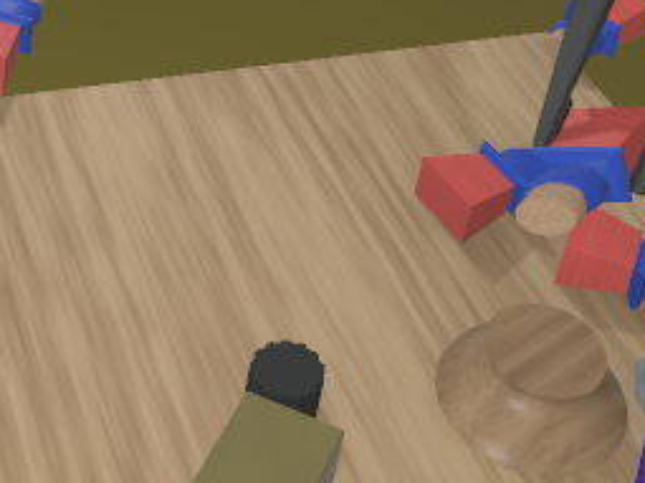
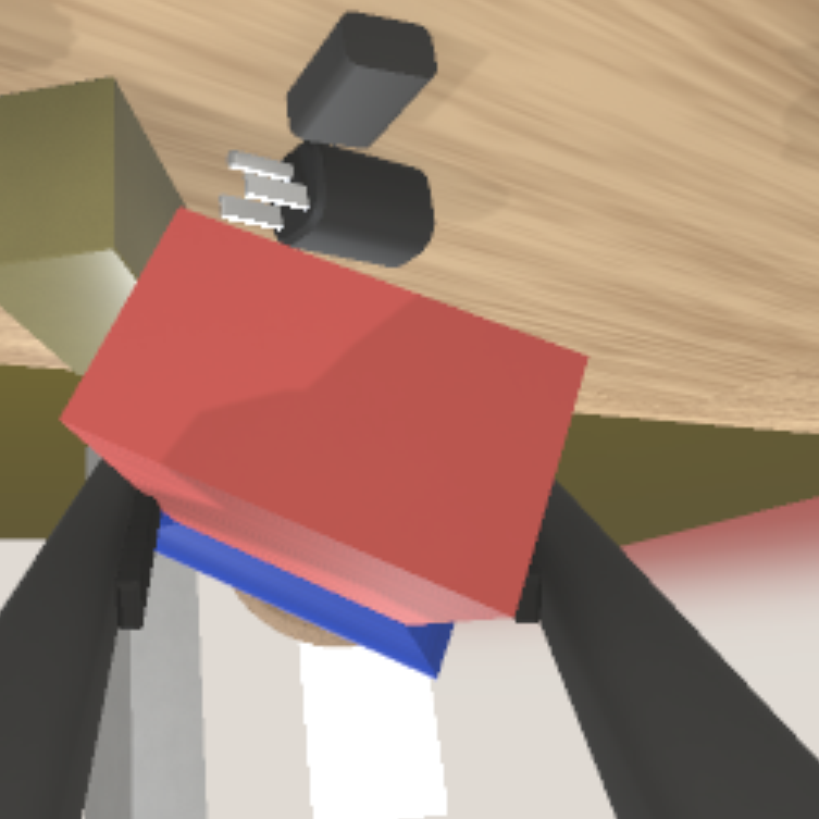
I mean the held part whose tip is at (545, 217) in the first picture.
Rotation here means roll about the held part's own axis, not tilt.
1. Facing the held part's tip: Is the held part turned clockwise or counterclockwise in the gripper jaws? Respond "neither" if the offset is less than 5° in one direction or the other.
Counterclockwise

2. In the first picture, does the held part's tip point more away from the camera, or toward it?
Toward
